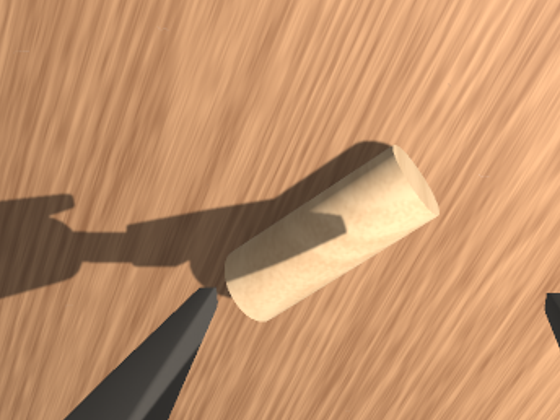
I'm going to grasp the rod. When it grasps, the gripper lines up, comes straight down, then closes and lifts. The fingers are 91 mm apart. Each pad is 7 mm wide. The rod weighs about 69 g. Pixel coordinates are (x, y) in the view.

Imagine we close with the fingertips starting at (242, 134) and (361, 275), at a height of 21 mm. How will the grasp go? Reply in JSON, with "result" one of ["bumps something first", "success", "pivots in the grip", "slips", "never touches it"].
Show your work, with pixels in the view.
Way in: clear.
The fingers overlap it by 18 mm from their tips.
Width at the pads: 37 mm
Once gripped, the pads press on it about 5° from head-on.
Weight: about 69 g
Center of mass: (331, 233), 2 mm horizontally from the middle of where it's gripped
The pads can hold that.
Answer: {"result": "success"}
